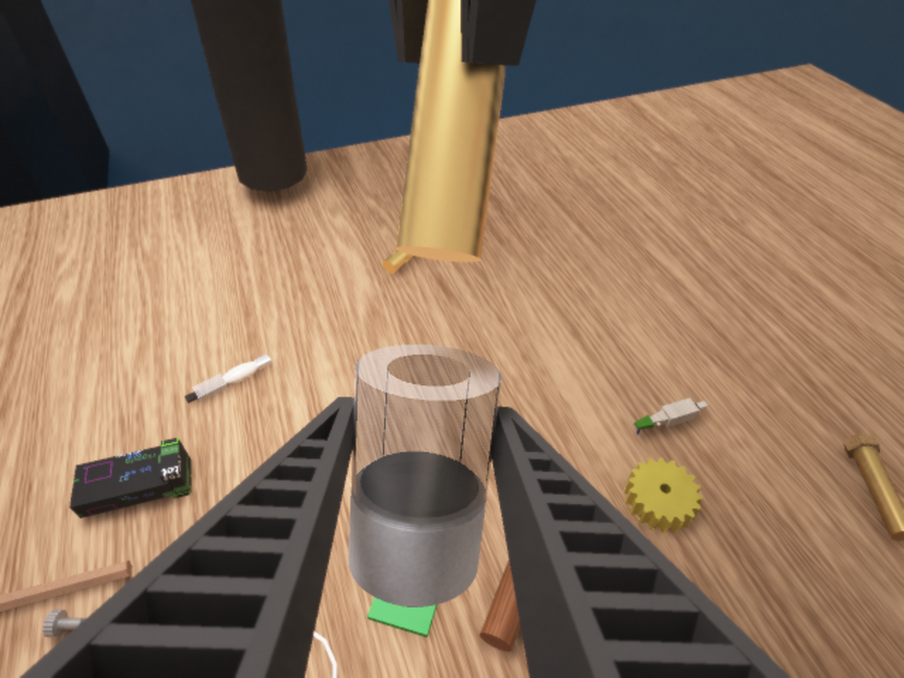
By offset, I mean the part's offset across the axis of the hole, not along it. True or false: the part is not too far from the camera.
False
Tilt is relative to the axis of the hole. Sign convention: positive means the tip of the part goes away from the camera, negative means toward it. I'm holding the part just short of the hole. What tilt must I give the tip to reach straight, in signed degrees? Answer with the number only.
19
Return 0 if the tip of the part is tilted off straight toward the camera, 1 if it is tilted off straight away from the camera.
0
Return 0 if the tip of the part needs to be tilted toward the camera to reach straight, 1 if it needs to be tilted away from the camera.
1
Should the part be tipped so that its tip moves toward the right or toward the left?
Its tip should move toward the right.
